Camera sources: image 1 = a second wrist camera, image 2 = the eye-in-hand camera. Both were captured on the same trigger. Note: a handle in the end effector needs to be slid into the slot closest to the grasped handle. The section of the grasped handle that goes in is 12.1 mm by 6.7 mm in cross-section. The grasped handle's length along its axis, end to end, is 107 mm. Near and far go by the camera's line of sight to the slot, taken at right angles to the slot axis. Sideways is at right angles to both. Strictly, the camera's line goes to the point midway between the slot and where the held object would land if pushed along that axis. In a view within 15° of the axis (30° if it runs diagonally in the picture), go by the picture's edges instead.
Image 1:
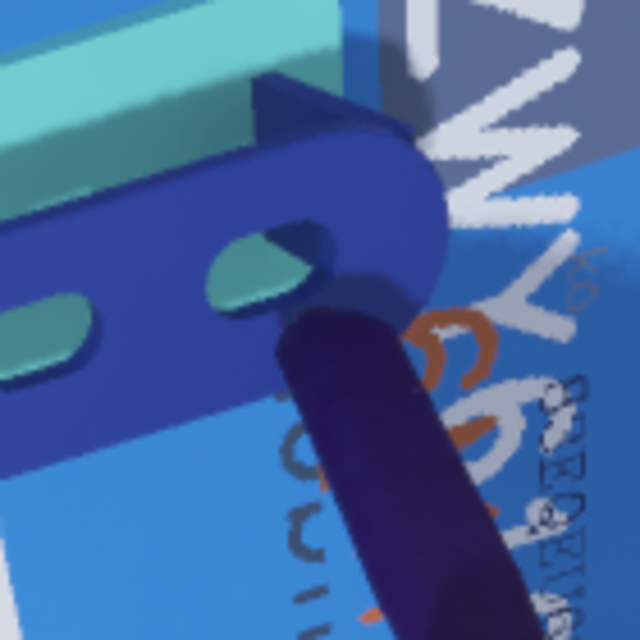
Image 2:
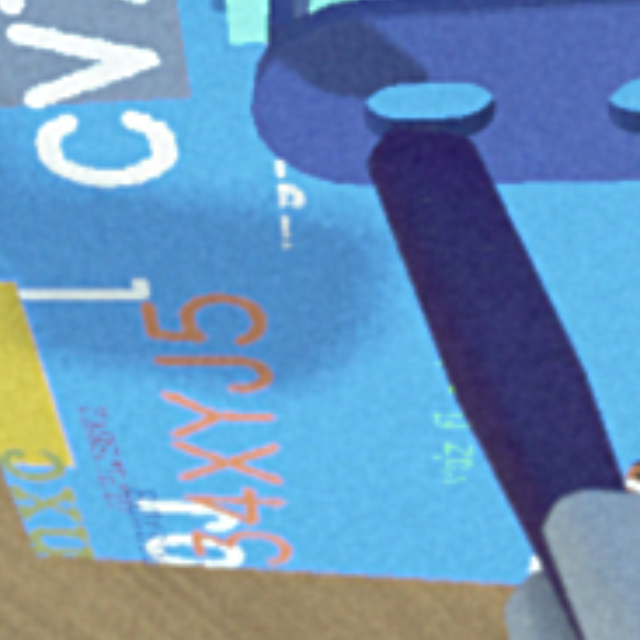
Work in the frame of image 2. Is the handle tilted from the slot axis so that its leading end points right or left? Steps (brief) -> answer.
Leading end at [413, 140]
50 mm back along its center line: [551, 458]
If it were straight, that would be at [402, 527]
The difference has a component of 144.2 px right
At about 11.92 px/mm, that's 144.2 / 11.92 = 12.1 mm
Its back end leans asin(12.1 / 50) = 14° that way, so its leading end points left
Final answer: left

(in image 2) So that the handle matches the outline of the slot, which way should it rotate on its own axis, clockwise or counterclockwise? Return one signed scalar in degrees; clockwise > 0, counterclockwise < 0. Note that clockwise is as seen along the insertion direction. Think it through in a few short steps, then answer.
Across its leading end, its midline runs from [381, 139] to [445, 140]
Matched to the slot, that would run from [380, 146] to [446, 134]
So it's rolled about 14° clockwise
Final answer: -14

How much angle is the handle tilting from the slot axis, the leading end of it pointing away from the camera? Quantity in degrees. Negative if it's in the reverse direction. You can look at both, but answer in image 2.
11

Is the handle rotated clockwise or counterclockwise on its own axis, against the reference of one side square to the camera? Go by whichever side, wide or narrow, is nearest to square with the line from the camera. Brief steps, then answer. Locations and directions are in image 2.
Across its leading end, its midline runs from [381, 139] to [445, 140]
Square to the camera, that would run from [382, 153] to [445, 126]
So it's rolled about 32° clockwise
Final answer: clockwise

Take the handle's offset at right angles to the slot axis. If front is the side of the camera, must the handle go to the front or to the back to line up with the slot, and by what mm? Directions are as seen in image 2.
To the back, 3.9 mm.

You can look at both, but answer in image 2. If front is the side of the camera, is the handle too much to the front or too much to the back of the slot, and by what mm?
Too much to the front, 3.9 mm.
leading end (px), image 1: [325, 324]
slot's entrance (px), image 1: [272, 270]
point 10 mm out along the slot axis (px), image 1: [318, 300]
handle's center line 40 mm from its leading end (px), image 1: [447, 586]
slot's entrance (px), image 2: [428, 112]
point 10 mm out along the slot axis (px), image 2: [427, 176]
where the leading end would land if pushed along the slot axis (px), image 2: [414, 89]
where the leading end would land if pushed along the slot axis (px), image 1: [288, 299]

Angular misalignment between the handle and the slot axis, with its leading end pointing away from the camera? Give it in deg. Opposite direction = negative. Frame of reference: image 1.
2

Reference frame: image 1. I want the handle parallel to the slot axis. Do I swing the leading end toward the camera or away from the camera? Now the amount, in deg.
toward, 2°

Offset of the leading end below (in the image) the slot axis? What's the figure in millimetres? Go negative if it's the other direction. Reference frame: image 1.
1.6

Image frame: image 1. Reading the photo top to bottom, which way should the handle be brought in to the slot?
Toward the top
